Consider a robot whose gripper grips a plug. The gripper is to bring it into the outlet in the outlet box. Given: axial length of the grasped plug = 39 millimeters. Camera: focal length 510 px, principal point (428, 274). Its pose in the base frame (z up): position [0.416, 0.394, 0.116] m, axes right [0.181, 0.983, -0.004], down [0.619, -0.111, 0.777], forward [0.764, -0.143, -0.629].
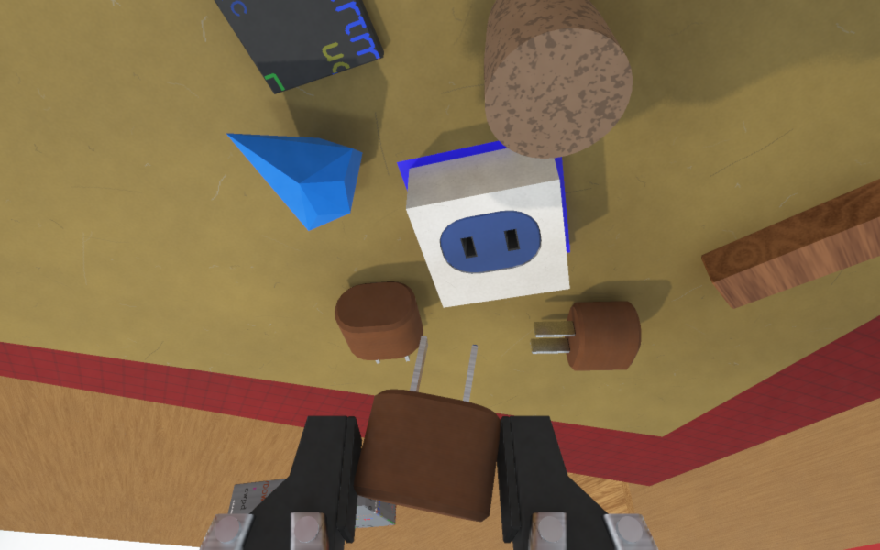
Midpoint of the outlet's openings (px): (490, 244)
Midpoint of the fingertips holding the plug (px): (428, 427)
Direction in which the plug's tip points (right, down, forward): [0.19, -0.88, 0.44]
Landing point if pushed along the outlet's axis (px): (449, 250)
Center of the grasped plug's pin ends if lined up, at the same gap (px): (498, 337)
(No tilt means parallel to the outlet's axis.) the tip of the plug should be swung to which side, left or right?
left
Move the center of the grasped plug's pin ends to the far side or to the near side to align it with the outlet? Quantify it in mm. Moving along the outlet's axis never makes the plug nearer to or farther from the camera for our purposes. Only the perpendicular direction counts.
1.9 mm to the near side
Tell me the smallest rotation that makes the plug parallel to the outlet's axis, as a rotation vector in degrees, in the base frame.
[-13, -14, -1]
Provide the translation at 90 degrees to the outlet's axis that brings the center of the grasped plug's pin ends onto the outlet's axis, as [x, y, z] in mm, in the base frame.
[-0.8, 12.4, 0.0]
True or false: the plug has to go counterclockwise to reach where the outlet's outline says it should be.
True.
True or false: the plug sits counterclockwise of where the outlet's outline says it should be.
False.
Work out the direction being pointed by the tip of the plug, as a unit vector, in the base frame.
[-0.18, 0.22, -0.96]
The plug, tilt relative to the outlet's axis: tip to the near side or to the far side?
Near side
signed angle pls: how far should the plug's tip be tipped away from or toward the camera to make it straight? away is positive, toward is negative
+15.6°
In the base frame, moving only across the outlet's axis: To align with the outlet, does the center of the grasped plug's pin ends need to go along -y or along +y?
+y
